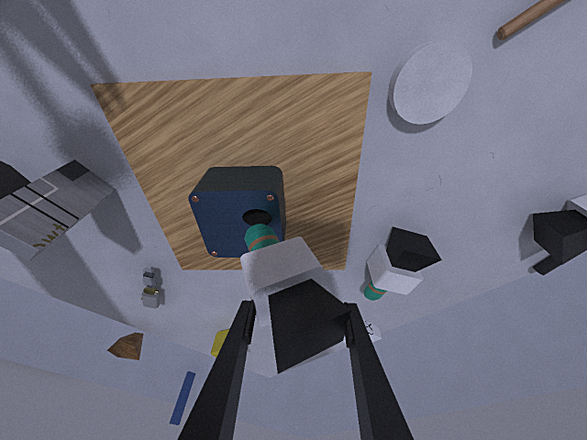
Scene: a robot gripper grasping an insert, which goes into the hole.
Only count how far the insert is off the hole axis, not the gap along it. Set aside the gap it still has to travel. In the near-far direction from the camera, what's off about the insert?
It's too far from the camera.
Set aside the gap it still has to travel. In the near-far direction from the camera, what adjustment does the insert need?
Move it nearer the camera.
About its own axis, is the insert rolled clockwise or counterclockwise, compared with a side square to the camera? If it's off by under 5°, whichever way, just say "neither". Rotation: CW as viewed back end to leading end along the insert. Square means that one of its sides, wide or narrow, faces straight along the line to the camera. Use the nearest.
Clockwise
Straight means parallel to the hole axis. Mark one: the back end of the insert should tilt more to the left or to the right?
left
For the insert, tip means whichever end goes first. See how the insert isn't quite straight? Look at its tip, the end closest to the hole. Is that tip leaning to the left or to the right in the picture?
Left
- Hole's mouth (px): (257, 218)
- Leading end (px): (256, 230)
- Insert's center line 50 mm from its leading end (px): (283, 284)
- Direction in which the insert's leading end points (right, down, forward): [-0.42, -0.58, 0.70]
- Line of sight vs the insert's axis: 43°
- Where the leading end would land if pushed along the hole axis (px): (257, 225)
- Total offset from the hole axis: 7 mm
